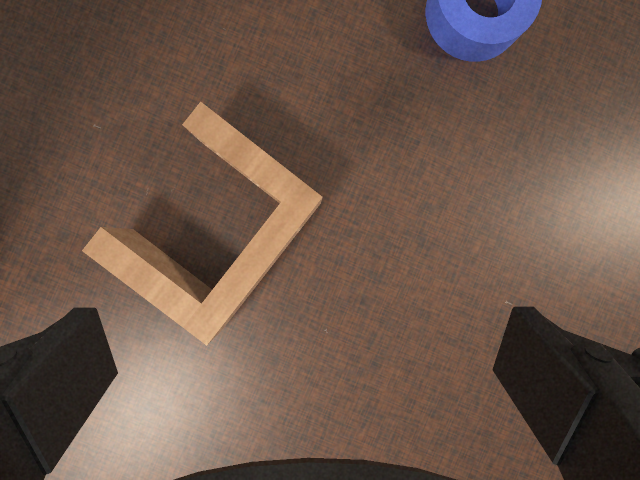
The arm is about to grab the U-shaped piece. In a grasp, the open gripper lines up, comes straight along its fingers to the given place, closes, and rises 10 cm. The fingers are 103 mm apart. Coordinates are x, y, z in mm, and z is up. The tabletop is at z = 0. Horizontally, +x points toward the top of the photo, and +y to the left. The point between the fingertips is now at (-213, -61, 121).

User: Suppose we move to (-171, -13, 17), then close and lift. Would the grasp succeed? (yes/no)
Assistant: no
